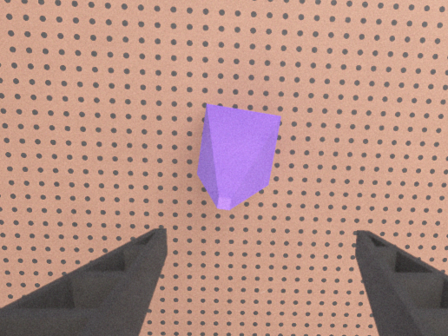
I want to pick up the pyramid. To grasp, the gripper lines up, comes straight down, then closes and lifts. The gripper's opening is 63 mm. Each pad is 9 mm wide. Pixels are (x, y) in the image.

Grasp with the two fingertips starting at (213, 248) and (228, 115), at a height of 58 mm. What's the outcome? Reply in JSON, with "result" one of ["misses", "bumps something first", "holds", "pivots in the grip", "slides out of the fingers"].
{"result": "holds"}
